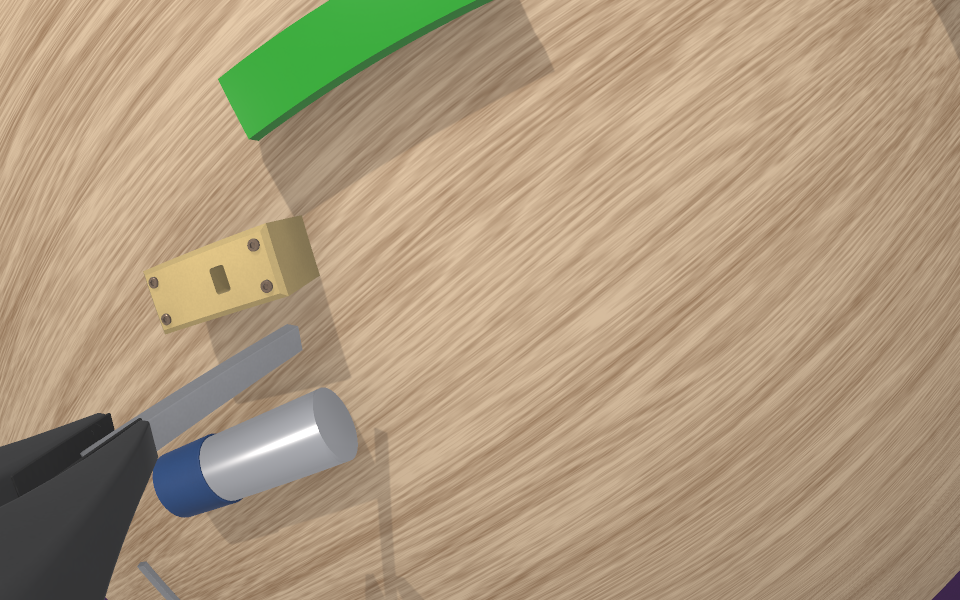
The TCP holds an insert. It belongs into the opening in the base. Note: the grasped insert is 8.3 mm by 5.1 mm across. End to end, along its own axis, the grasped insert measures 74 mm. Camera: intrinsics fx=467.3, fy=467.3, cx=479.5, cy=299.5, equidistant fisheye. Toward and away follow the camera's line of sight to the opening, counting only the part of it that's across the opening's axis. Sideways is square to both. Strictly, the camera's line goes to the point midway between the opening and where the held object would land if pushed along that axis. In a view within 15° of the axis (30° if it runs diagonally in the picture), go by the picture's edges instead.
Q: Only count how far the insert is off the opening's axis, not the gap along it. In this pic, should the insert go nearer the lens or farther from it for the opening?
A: Farther
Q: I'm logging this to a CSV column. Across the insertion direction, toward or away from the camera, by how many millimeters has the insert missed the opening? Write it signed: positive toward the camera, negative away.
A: 20
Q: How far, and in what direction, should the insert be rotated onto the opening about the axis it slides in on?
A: 15 degrees counterclockwise
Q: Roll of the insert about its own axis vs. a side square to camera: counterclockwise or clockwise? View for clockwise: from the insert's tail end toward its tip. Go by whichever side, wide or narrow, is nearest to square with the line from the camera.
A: Clockwise
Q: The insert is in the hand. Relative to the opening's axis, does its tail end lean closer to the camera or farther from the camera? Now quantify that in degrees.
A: Farther, 22 degrees
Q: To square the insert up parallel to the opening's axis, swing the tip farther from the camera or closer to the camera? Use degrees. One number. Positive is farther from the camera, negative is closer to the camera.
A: 22
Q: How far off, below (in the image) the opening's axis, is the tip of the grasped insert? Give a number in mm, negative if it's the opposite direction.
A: 29
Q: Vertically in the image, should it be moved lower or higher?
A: Higher
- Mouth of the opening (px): [219, 279]
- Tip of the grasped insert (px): [294, 337]
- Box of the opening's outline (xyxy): [208, 264, 231, 295]
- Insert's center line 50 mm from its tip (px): [168, 419]
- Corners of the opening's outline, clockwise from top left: [208, 269], [222, 264], [231, 290], [217, 295]
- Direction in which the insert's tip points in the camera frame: [0.34, -0.33, 0.88]
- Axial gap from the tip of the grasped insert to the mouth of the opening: 11 mm
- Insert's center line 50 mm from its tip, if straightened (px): [217, 411]
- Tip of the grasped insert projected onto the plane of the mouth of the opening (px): [306, 326]
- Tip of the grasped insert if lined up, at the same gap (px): [203, 287]
